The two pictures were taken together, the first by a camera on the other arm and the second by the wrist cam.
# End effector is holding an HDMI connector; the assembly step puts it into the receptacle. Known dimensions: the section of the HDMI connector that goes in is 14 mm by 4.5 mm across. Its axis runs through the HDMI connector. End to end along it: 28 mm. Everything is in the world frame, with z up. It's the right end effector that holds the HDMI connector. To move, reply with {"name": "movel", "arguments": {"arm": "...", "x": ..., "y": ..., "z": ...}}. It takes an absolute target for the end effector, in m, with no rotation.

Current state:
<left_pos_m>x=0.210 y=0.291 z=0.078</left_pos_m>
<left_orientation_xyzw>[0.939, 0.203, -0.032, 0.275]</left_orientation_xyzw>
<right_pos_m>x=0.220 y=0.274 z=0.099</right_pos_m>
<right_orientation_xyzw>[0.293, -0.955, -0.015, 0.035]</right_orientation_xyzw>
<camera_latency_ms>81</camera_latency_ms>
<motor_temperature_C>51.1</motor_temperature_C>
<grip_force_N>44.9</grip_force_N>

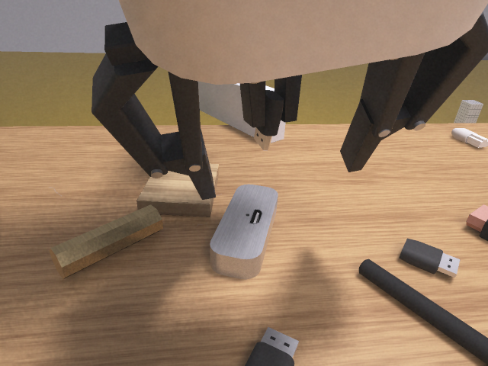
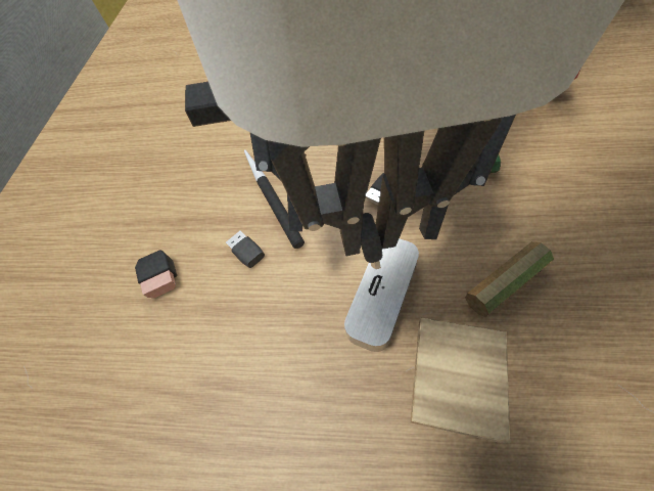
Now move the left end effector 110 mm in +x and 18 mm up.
{"name": "movel", "arguments": {"arm": "left", "x": 0.320, "y": 0.291, "z": 0.096}}
